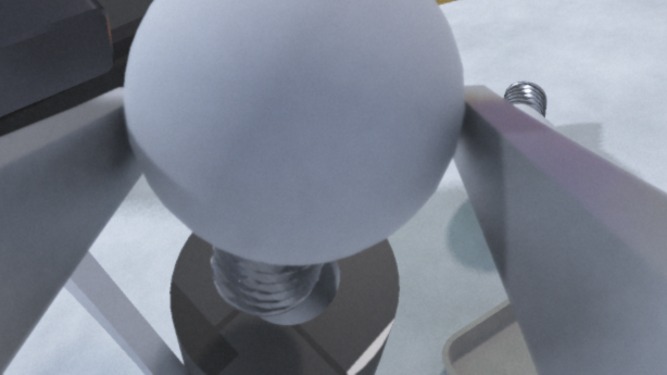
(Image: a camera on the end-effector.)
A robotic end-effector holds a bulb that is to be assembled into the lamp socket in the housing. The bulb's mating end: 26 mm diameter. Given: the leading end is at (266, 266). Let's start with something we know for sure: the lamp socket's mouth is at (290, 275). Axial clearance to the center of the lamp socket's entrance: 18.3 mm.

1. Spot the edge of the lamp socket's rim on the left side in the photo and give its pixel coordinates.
(239, 276)
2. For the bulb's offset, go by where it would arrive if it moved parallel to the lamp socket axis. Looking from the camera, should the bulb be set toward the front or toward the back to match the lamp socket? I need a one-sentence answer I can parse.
It should be set toward the back.
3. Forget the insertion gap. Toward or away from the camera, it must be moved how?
Away from the camera
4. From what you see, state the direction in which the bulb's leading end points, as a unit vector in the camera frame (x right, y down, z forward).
[-0.23, 0.72, 0.66]
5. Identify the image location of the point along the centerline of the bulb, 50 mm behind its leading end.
(294, 128)
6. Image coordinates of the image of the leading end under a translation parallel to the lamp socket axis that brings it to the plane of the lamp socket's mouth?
(266, 301)
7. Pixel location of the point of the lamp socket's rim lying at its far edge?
(290, 231)
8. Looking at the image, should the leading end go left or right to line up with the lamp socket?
Right
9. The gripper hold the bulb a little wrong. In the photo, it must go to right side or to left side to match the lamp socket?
Right side
